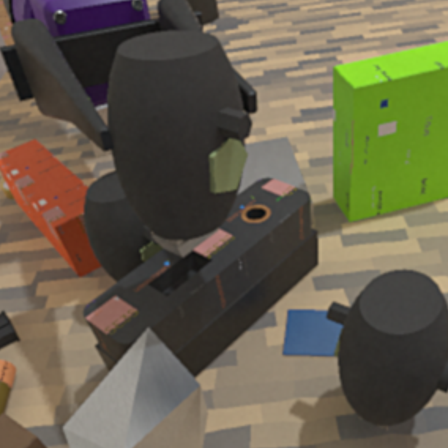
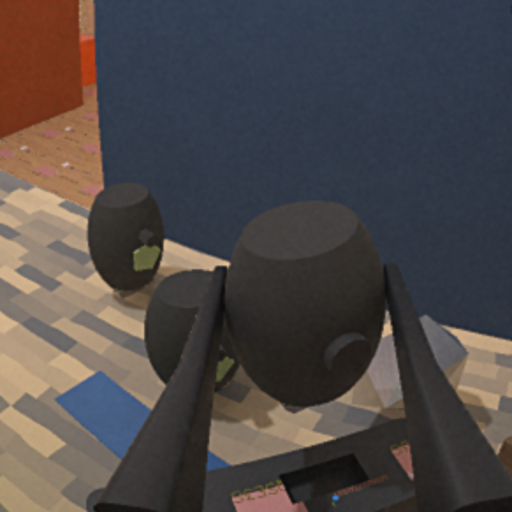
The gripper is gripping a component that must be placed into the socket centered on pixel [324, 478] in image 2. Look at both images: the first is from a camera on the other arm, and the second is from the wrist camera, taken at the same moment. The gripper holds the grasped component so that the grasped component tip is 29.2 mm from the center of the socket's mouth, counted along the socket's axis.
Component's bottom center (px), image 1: (191, 239)
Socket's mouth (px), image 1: (180, 271)
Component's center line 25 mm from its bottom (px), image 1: (185, 183)
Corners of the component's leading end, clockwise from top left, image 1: (164, 248), (199, 224), (217, 231), (183, 257)
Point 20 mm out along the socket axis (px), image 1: (170, 238)
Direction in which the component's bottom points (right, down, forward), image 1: [0.00, 0.72, 0.70]
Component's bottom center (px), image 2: (315, 392)
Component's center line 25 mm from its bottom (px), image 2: (310, 344)
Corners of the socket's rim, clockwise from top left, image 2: (278, 474), (353, 452), (370, 479), (292, 504)
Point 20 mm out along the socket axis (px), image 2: (329, 448)
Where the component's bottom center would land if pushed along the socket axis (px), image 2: (309, 439)
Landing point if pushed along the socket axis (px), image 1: (205, 291)
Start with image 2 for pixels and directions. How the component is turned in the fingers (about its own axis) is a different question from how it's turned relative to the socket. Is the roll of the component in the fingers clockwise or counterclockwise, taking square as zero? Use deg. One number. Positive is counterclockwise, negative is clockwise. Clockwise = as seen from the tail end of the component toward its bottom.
29
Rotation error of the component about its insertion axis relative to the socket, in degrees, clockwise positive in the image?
-7
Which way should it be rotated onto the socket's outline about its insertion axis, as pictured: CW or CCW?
CW
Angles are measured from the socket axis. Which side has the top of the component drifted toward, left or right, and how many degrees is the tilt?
Left, 7°
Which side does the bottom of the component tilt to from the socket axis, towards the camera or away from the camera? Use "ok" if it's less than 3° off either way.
ok
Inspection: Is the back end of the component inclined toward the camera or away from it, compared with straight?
The back end is inclined 2° toward the camera.
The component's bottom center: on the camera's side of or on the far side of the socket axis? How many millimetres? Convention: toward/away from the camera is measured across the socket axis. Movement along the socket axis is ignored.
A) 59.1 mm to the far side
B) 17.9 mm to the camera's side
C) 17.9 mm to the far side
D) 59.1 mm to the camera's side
C
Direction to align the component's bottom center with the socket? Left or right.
Right
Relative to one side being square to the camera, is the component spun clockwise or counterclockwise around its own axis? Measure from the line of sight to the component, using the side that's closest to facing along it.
Counterclockwise
